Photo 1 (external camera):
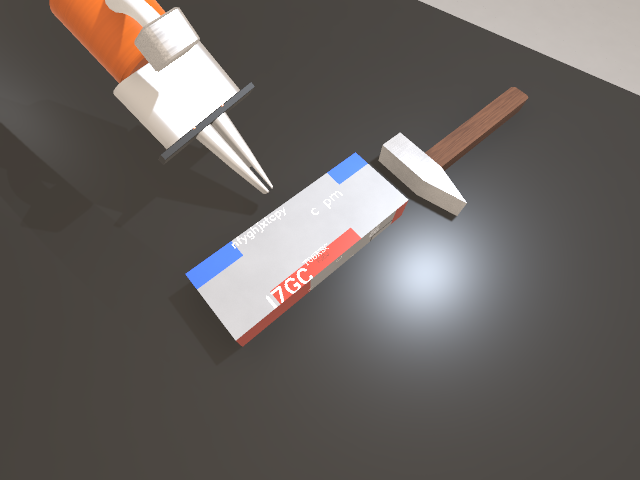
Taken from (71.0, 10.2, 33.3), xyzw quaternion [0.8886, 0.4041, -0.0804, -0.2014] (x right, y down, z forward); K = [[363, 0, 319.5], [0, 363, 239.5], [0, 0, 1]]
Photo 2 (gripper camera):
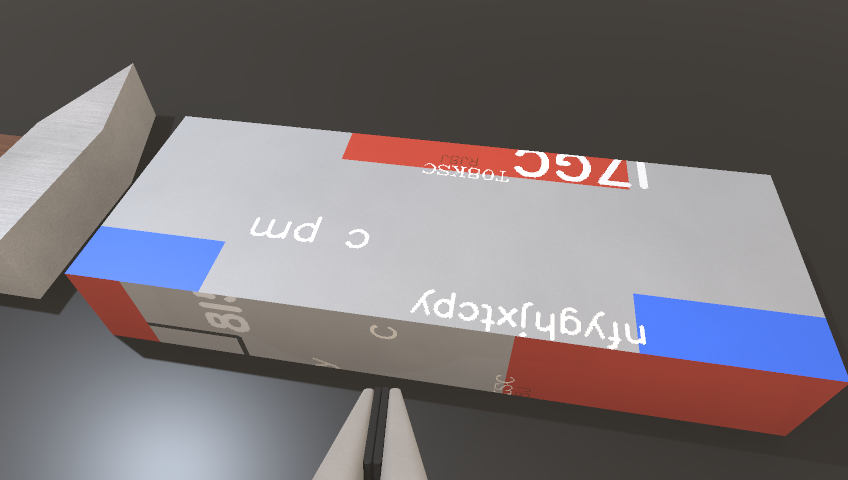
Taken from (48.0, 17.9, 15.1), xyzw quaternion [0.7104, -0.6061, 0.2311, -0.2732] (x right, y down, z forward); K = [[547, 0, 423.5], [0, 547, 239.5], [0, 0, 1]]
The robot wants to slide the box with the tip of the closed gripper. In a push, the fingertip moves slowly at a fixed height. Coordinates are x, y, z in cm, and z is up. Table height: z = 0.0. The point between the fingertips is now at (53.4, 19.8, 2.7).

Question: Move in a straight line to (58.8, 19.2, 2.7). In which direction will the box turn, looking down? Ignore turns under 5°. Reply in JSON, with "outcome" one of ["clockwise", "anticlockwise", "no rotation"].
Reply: {"outcome": "no rotation"}

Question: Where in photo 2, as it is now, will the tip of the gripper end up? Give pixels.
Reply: (440, 244)

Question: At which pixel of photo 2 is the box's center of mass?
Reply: (444, 254)

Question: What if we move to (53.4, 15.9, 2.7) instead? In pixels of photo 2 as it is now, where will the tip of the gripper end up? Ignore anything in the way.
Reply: (546, 434)
